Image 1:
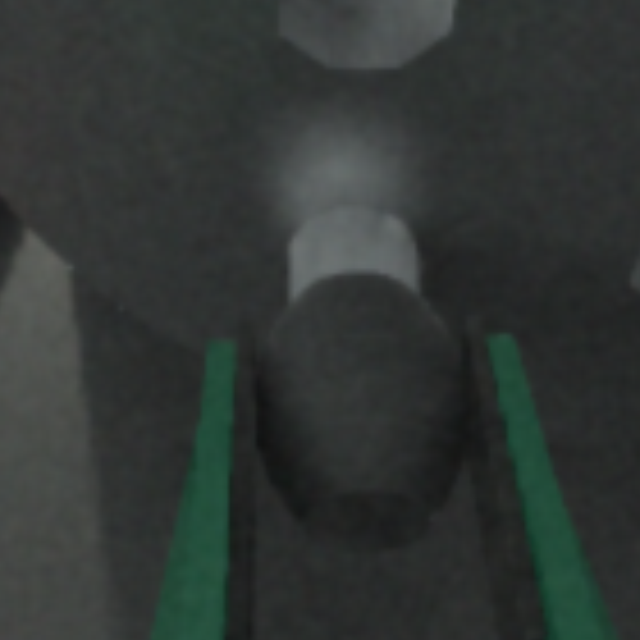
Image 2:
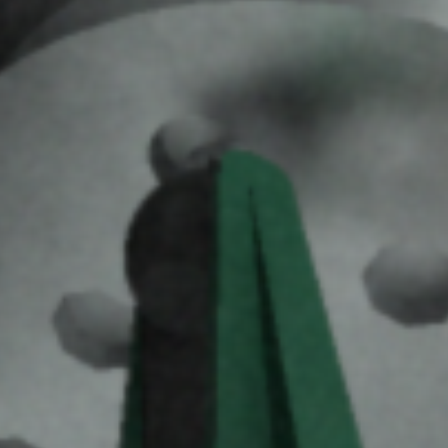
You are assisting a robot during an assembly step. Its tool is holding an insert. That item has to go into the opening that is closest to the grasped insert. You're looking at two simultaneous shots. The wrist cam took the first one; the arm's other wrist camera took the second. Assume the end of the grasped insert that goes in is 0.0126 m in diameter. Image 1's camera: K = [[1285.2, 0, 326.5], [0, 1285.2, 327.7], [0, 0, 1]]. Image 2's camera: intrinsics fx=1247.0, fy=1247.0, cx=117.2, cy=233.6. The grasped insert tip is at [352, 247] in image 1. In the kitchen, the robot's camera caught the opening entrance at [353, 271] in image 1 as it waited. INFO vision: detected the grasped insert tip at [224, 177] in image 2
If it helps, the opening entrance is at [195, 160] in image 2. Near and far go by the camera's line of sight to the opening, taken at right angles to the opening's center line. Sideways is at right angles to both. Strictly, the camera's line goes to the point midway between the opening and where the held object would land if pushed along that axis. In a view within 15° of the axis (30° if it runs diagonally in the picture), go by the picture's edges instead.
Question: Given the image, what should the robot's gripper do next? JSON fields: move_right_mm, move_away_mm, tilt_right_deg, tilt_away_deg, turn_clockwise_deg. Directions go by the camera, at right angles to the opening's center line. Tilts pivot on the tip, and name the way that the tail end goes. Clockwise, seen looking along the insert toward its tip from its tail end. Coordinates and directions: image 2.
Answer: {"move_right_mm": -4.9, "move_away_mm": 0.2, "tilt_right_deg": -4, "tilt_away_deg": 0, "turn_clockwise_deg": 0}
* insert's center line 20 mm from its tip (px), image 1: [361, 413]
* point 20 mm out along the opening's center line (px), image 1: [362, 441]
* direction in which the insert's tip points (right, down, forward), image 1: [-0.03, -0.79, 0.61]
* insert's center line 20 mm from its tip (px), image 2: [198, 251]
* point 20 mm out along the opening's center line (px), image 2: [156, 227]
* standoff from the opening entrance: 0.6 mm
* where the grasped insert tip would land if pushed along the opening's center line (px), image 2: [225, 175]
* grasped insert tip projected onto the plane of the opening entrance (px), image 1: [352, 242]
